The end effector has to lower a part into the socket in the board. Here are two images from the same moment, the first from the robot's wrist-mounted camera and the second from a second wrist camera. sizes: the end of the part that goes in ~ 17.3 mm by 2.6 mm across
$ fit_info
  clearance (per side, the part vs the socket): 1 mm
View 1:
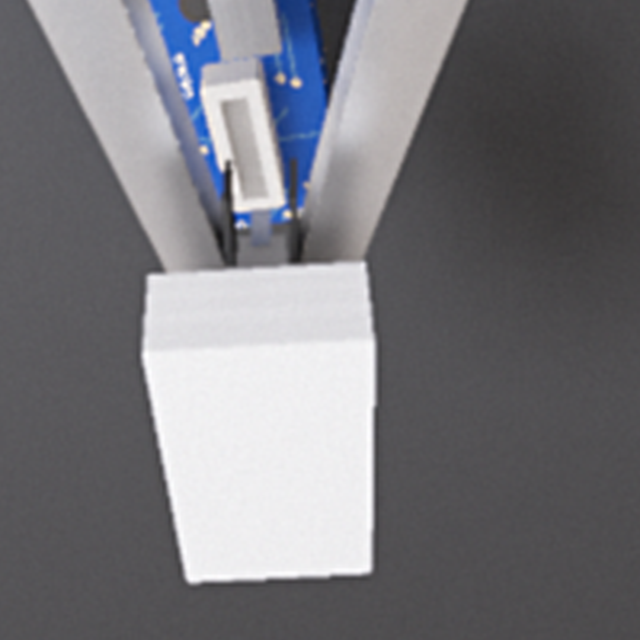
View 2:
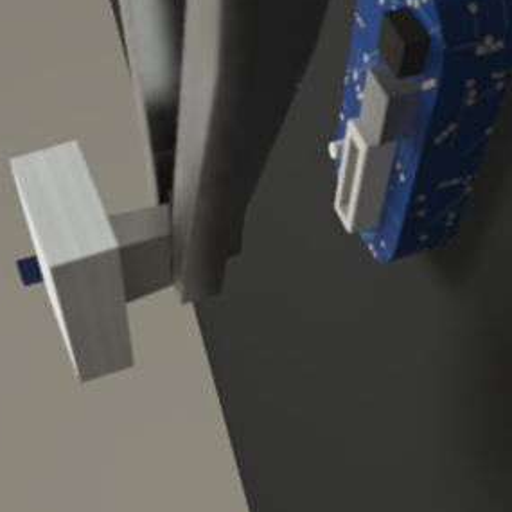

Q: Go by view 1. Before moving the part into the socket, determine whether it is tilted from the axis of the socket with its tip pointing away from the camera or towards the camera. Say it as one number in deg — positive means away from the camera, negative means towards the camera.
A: 0
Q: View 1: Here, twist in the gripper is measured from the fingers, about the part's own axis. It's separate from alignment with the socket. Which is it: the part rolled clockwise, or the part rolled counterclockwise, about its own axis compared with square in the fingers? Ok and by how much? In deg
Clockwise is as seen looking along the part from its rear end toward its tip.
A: 1 degree counterclockwise
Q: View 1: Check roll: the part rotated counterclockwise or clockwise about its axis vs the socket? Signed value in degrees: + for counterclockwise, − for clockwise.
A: -7
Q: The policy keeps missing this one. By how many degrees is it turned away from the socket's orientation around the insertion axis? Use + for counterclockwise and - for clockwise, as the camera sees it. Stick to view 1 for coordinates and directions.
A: -7°
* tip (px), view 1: (264, 253)
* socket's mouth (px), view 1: (244, 150)
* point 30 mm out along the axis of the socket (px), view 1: (238, 272)
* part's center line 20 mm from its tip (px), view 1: (266, 347)
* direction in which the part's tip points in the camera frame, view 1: [-0.02, -0.77, 0.64]
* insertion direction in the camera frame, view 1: [0.02, -0.77, 0.63]
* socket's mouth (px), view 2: (348, 180)
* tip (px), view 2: (241, 224)
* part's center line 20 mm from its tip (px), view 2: (152, 251)
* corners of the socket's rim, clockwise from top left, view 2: (350, 135), (359, 150), (346, 221), (338, 206)
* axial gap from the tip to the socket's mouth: 26.0 mm
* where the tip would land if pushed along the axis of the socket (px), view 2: (354, 193)
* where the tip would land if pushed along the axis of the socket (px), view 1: (267, 149)
